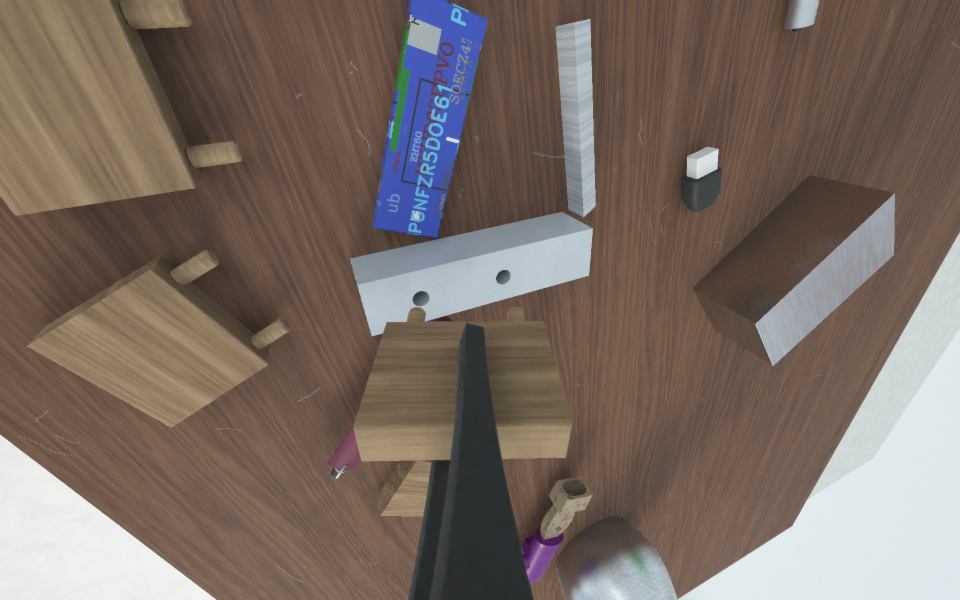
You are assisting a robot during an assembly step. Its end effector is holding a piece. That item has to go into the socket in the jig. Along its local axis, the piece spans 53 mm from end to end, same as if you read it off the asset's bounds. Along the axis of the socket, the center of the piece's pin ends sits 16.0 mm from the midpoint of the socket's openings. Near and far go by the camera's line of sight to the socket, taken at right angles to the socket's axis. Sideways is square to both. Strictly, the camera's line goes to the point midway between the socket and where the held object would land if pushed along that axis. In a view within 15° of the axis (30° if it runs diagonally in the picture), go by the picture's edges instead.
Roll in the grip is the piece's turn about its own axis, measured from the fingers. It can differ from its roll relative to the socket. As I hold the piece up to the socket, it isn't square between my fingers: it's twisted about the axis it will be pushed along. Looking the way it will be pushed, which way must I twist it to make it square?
Clockwise
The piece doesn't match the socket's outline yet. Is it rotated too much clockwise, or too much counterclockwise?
It's rotated too much clockwise.
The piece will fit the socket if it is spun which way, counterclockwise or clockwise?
counterclockwise
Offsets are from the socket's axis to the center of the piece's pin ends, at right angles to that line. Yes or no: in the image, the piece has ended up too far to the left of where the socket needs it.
Yes
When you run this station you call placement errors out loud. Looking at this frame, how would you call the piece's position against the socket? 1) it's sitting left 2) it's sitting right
1
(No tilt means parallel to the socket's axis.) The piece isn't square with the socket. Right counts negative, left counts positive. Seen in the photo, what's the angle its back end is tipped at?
18°
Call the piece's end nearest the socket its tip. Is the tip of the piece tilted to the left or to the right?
The tip is tilted to the right.
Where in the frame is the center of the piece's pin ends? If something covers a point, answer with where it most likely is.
[466, 313]
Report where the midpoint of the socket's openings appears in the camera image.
[463, 287]
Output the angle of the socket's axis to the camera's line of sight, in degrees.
34
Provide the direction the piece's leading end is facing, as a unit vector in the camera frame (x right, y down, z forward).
[-0.03, -0.52, 0.85]
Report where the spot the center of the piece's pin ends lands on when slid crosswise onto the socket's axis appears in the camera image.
[479, 308]
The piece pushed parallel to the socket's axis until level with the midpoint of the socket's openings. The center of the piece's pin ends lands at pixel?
[451, 291]
